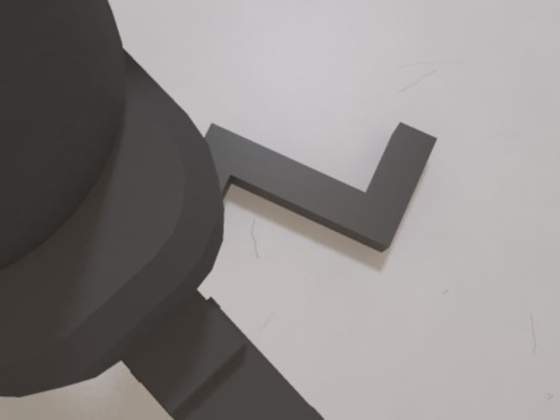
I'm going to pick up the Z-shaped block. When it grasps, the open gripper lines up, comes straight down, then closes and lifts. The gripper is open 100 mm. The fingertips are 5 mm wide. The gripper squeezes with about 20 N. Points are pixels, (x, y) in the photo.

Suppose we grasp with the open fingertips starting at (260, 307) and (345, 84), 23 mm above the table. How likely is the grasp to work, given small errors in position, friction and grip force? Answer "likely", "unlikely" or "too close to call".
unlikely
